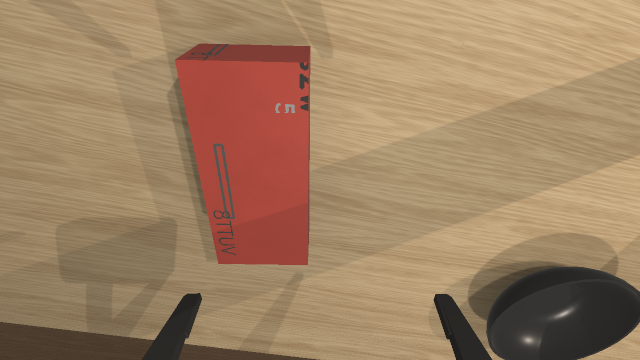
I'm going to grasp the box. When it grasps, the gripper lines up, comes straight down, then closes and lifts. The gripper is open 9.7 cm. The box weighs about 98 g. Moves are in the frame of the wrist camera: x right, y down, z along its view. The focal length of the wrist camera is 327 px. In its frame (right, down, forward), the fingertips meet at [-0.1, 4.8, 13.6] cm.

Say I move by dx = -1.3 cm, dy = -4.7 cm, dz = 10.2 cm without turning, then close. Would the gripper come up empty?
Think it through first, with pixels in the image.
Open fingertips: [233, 181] and [367, 182]
Their height above the table: 1.1 cm
Way in: a finger hits the box at [223, 207].
Answer: Yes

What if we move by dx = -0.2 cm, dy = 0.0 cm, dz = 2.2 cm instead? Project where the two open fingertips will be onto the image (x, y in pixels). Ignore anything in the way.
[214, 279] and [414, 280]

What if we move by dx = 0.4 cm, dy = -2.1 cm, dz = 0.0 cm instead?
[212, 244] and [444, 245]
